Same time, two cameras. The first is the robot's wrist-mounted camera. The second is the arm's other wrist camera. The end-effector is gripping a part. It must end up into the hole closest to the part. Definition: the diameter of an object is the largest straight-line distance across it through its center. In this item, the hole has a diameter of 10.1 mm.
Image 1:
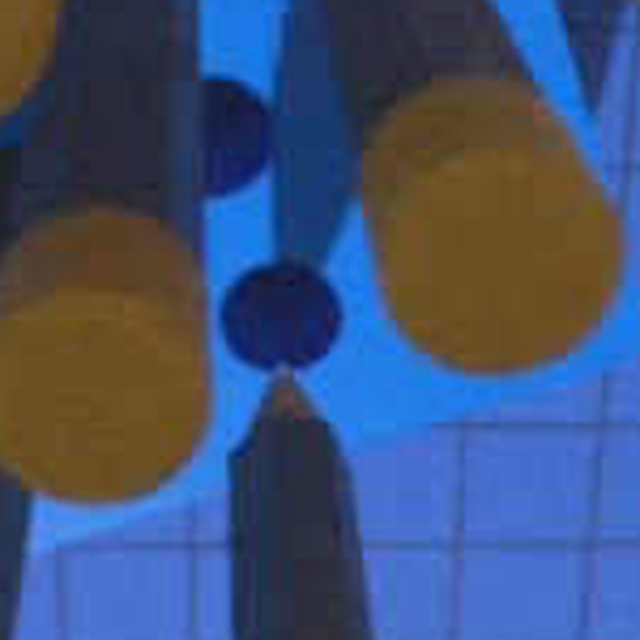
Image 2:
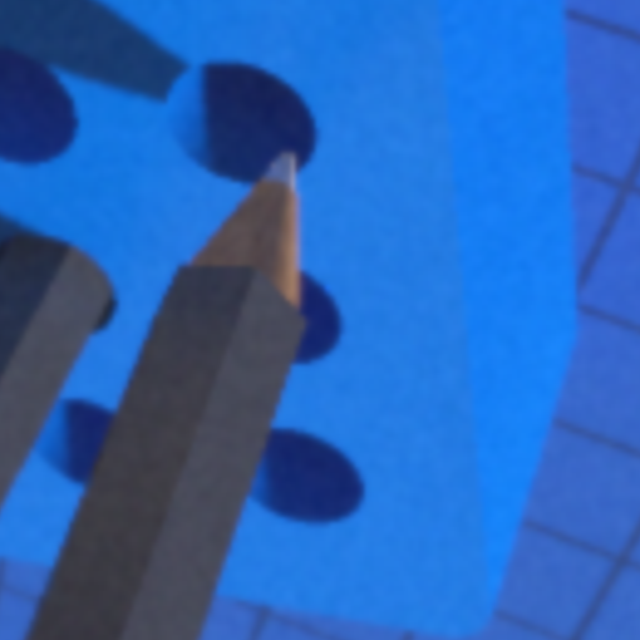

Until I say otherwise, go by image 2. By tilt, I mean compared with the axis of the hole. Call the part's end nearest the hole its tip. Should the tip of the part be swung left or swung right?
It should be swung right.
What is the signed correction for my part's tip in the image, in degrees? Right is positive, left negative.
3°
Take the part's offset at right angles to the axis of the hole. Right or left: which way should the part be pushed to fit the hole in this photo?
It should be pushed to the left.
